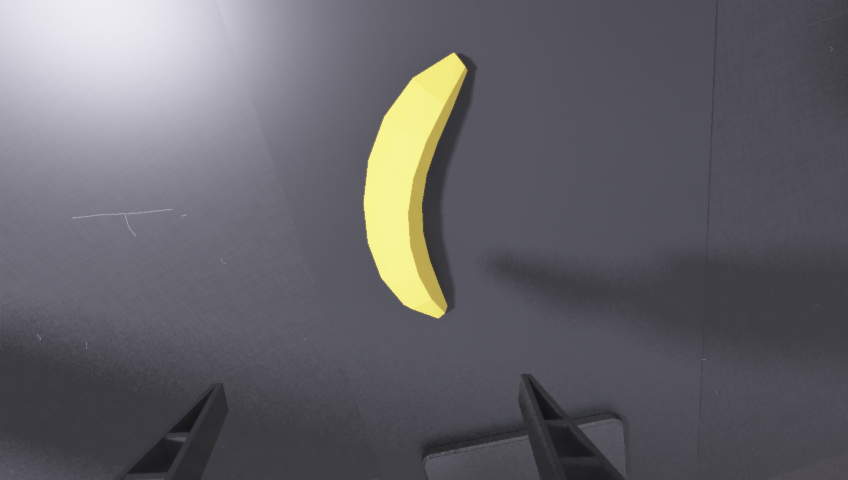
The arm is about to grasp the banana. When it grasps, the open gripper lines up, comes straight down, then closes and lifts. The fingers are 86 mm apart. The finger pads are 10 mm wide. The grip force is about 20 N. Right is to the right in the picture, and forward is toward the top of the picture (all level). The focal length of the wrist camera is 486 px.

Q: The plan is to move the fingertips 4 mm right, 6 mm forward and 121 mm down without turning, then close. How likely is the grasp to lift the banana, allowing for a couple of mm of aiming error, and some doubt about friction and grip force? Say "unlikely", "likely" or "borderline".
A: borderline
